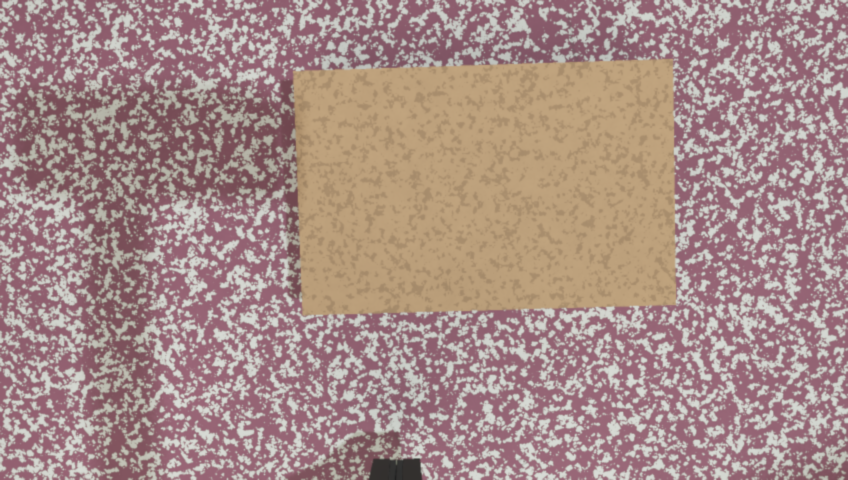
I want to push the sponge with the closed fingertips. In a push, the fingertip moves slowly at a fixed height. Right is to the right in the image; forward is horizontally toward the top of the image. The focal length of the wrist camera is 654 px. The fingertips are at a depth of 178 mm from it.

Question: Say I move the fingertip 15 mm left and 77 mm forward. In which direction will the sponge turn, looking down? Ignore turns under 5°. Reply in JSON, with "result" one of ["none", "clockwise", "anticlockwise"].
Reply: {"result": "clockwise"}
